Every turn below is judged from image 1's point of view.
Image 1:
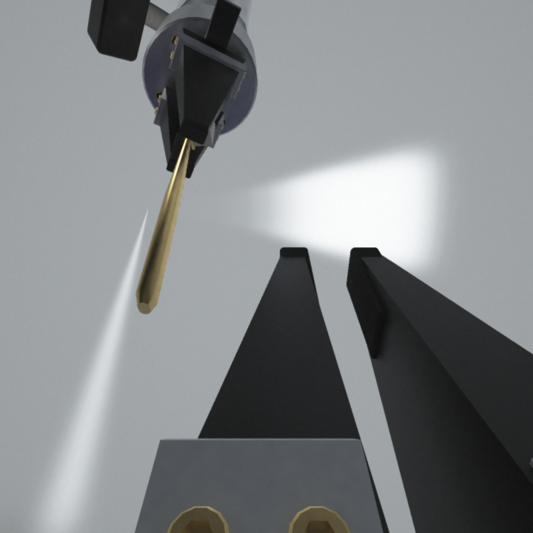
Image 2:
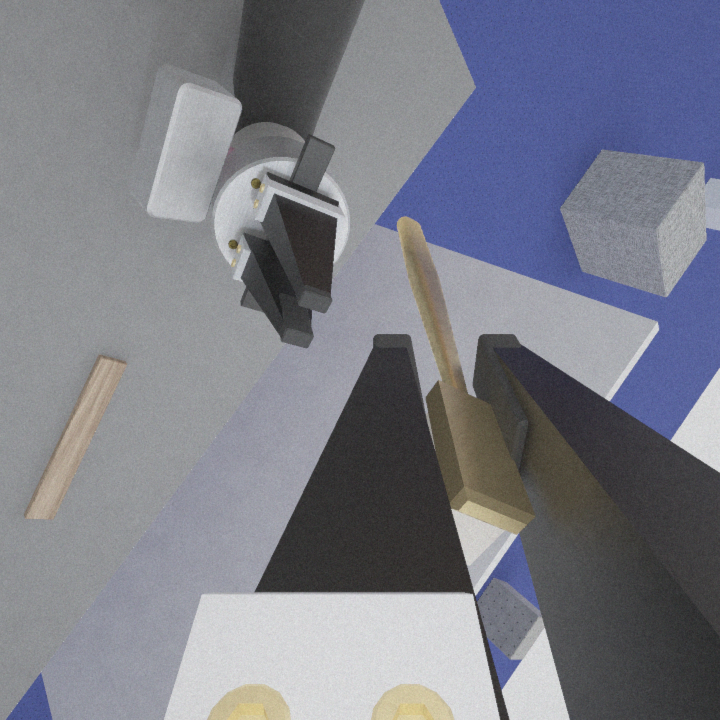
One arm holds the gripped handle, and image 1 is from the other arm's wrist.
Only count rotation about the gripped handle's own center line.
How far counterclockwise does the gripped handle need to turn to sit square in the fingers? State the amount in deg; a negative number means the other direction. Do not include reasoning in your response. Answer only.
-28

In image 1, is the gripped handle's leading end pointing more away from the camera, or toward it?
toward
